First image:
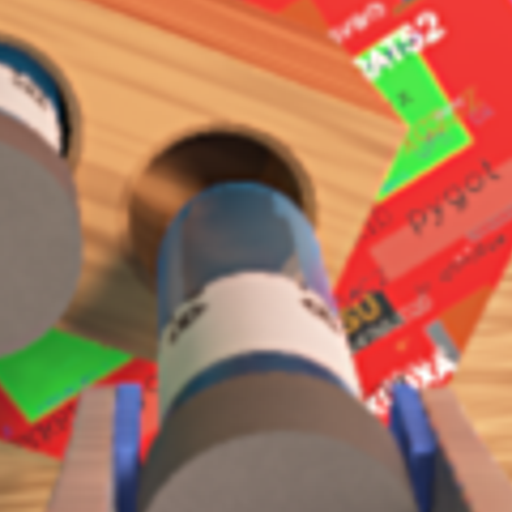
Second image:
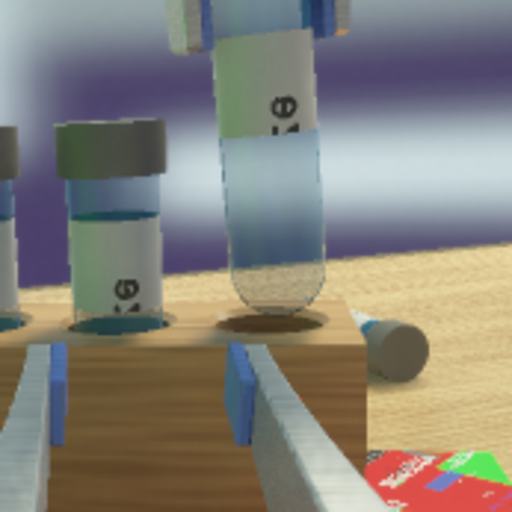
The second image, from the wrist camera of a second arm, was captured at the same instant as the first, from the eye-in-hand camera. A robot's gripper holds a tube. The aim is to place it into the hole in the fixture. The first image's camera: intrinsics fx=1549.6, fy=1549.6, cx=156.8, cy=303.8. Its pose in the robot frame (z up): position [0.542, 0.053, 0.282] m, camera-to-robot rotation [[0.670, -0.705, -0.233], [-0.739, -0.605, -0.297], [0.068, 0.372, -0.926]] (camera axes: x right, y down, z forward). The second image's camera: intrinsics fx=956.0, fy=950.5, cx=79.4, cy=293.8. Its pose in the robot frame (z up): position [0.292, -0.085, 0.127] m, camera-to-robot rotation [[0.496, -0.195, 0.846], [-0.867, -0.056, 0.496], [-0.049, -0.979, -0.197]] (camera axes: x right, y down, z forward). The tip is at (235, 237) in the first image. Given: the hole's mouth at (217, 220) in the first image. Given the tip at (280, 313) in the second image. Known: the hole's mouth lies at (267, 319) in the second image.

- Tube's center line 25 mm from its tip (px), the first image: (244, 304)
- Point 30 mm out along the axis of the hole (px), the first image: (242, 298)
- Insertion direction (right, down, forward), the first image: [-0.07, -0.37, 0.93]
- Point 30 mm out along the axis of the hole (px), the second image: (266, 193)
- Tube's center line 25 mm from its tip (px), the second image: (273, 209)
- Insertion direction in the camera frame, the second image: [0.05, 0.98, 0.20]
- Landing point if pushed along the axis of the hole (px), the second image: (281, 320)
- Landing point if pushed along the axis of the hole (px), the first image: (234, 234)

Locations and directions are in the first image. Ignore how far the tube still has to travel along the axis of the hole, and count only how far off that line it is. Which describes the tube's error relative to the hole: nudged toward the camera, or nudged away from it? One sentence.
It's nudged away from the camera.

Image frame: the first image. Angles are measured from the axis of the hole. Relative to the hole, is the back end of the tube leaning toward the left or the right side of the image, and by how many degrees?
Toward the left side, 4 degrees

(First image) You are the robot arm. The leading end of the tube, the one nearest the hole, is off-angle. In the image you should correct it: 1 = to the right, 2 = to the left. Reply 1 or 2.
2

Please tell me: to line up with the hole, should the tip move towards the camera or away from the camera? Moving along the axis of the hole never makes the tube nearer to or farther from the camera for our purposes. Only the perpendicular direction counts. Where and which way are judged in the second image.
Away
